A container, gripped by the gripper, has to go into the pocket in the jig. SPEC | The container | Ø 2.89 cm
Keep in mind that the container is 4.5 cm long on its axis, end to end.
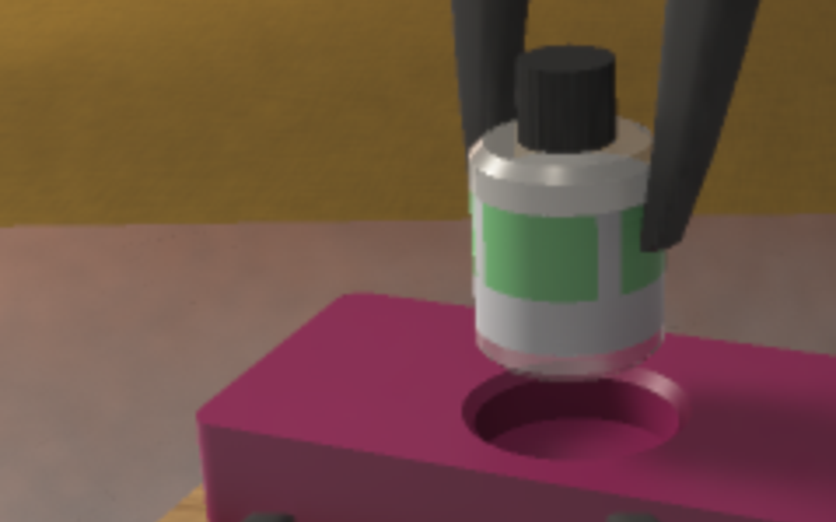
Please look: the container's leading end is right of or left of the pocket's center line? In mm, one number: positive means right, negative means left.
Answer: -1
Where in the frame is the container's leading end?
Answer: (570, 347)
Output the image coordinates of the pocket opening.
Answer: (576, 407)
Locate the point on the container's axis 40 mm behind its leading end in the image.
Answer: (566, 94)
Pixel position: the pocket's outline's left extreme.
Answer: (474, 409)
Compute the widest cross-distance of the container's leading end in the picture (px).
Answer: 161 px
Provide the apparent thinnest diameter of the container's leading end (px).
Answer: 66 px
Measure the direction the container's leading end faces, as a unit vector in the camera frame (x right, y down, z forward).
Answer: [0.05, 0.88, 0.47]
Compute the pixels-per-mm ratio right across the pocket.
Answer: 6.3
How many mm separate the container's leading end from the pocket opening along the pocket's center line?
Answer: 11 mm
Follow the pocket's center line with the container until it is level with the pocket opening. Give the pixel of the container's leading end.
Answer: (571, 410)
